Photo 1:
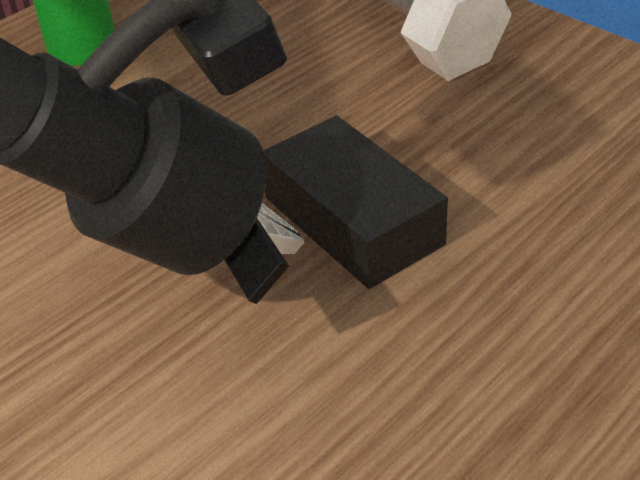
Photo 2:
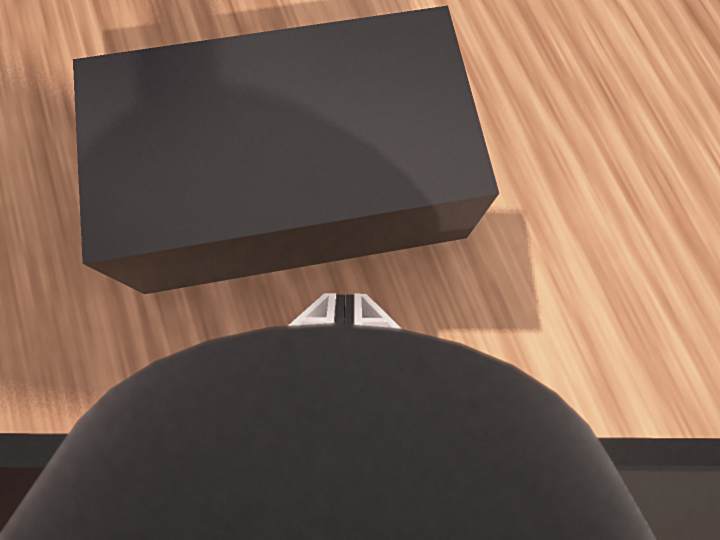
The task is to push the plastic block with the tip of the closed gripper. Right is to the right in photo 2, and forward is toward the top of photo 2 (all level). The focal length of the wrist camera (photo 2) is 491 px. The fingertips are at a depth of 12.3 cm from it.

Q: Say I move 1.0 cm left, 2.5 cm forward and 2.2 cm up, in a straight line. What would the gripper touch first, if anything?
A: The plastic block
